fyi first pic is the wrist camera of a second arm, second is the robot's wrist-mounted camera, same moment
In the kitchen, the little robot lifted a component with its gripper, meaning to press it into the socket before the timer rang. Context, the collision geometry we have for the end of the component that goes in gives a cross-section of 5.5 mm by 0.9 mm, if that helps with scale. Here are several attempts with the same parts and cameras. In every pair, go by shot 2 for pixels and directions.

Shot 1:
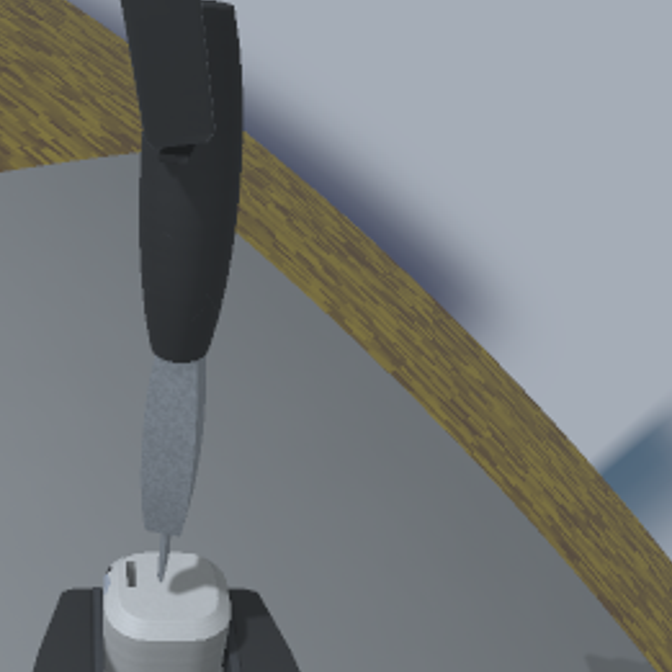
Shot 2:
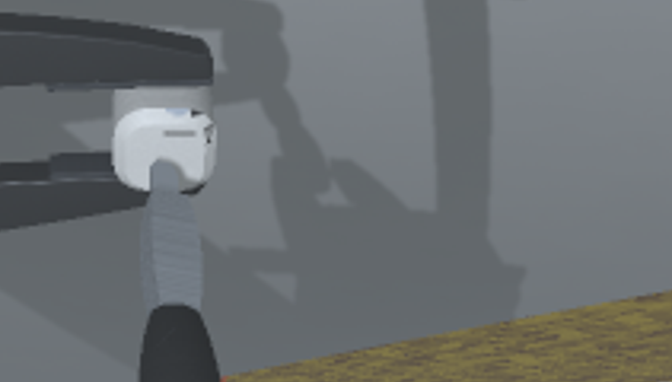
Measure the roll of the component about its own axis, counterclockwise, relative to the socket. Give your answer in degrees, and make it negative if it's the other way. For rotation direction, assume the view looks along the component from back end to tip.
-15.0
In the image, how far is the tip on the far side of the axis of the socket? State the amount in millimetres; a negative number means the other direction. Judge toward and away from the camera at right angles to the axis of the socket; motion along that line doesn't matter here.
4.5
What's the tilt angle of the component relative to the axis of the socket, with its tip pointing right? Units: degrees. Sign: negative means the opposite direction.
-0.6
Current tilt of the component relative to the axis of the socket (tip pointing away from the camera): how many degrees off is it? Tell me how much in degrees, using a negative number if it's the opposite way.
0.3
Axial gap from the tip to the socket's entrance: 2.8 mm

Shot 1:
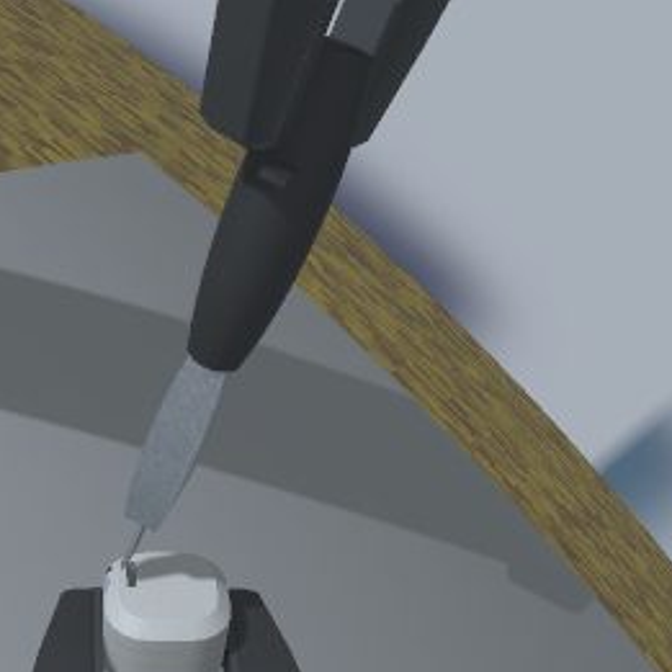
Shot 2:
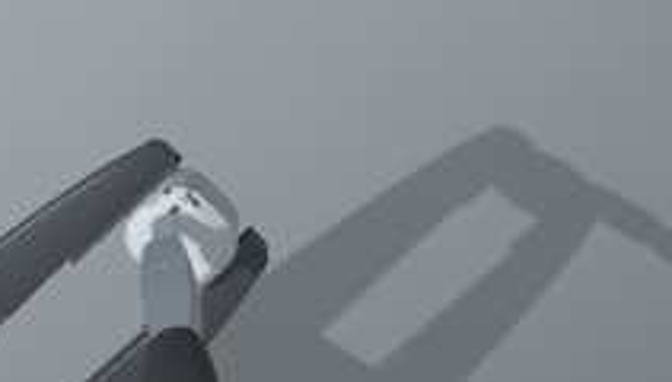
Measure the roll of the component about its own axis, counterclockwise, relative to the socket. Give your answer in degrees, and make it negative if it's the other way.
-24.8
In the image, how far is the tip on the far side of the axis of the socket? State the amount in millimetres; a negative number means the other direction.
-0.5
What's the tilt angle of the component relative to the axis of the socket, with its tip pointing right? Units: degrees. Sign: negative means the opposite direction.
-11.7
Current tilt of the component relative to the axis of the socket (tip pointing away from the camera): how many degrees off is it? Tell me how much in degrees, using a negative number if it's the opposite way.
-8.7
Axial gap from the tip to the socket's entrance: 2.1 mm

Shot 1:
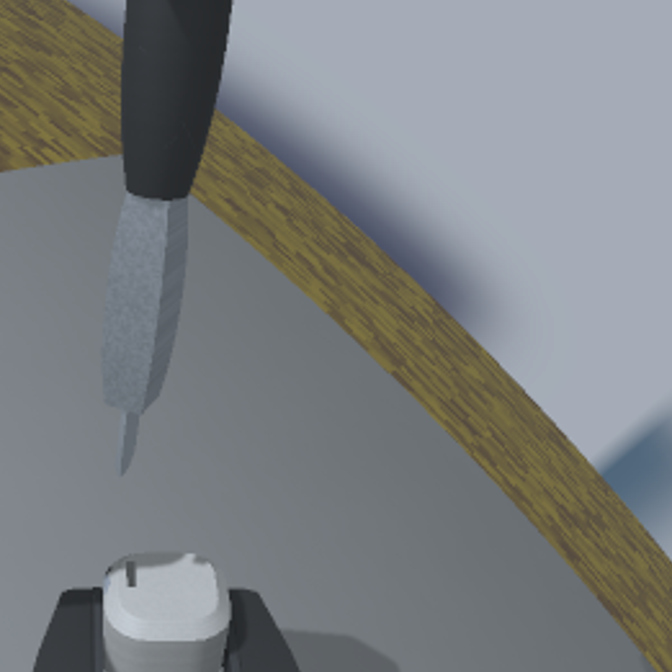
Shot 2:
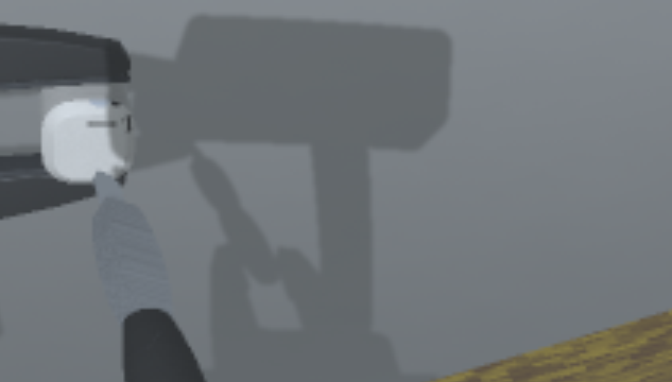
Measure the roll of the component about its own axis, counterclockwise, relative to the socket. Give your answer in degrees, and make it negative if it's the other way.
-26.2
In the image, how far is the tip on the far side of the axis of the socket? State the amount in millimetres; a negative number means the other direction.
-2.4
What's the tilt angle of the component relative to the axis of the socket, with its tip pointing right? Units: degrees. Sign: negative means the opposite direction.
-4.5
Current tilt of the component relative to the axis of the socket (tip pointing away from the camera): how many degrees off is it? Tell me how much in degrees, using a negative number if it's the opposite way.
-5.1
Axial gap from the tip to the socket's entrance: 23.4 mm

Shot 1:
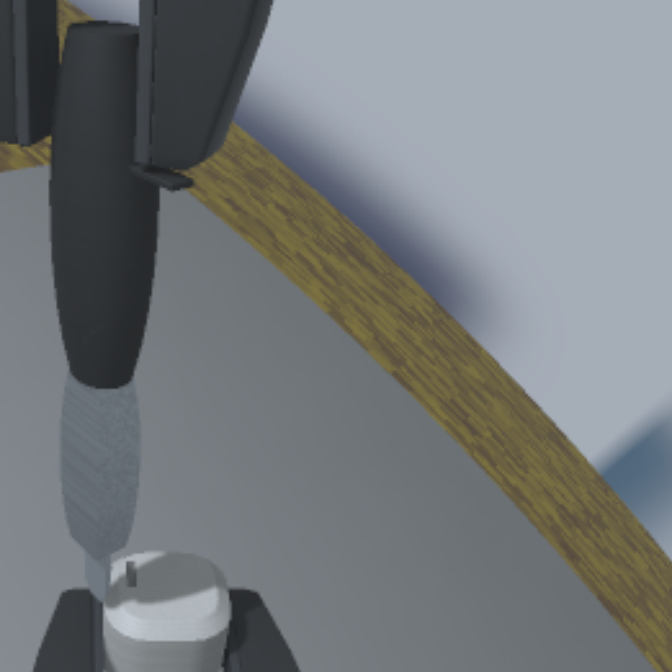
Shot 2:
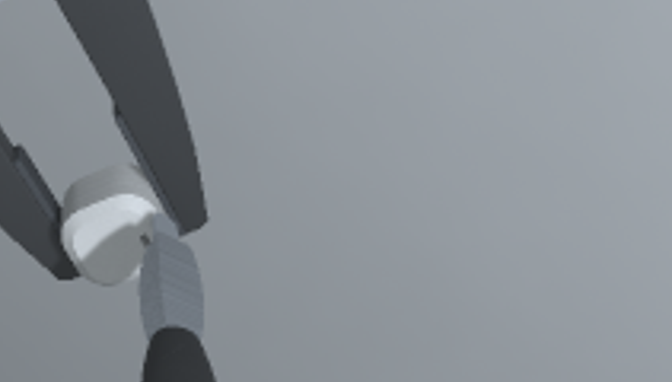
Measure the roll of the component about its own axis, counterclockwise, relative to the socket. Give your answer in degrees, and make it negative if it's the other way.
35.9
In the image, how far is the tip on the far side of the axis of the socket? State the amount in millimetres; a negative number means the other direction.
-7.3
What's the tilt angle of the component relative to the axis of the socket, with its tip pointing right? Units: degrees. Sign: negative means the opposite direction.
0.0
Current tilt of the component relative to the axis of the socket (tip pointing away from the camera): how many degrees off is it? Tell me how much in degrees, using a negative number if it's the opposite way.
0.0
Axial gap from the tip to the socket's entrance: 0.1 mm

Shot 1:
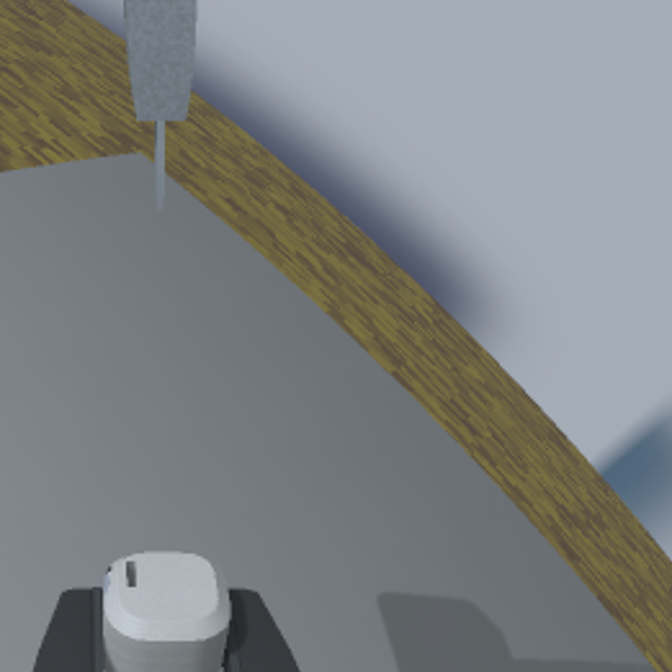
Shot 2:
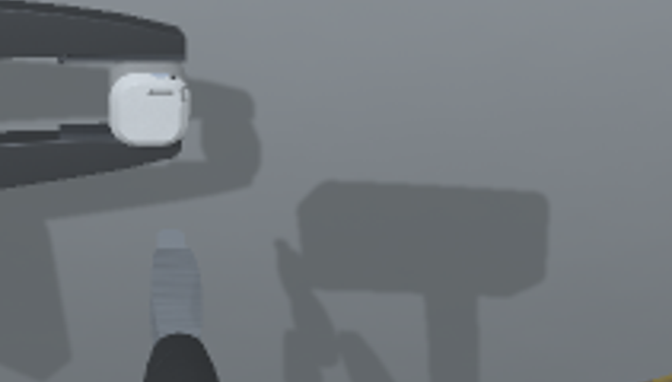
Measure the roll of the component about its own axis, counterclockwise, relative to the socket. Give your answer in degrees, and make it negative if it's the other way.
0.0
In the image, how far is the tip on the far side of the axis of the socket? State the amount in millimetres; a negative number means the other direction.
0.8
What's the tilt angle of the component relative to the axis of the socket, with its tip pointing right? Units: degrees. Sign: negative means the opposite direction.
0.8
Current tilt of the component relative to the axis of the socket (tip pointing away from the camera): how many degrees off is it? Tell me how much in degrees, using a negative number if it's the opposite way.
2.5
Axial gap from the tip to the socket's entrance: 65.9 mm

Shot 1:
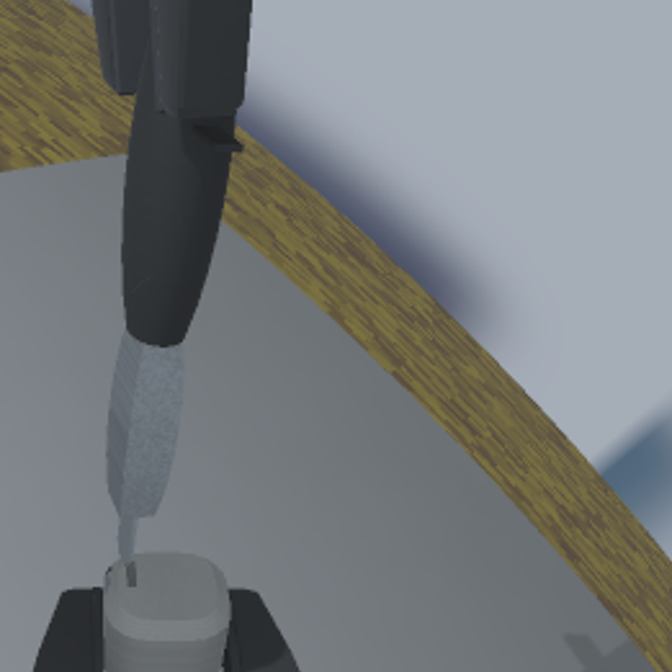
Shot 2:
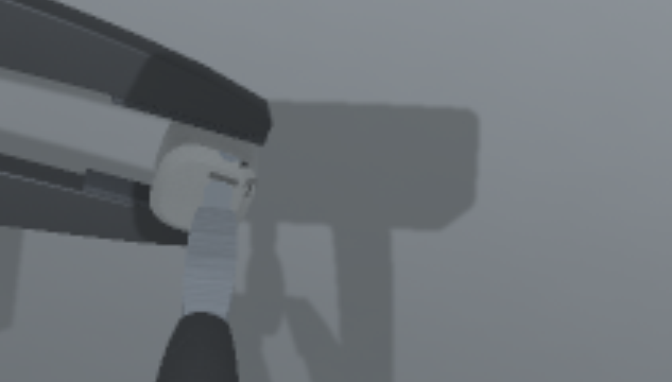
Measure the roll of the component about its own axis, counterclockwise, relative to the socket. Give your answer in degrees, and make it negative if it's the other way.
14.9
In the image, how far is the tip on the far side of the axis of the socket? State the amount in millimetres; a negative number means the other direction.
-1.9
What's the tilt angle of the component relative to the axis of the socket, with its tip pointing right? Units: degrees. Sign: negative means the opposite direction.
1.1
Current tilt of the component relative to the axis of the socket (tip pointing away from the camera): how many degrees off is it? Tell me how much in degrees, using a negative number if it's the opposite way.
-3.8
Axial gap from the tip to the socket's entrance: 4.4 mm
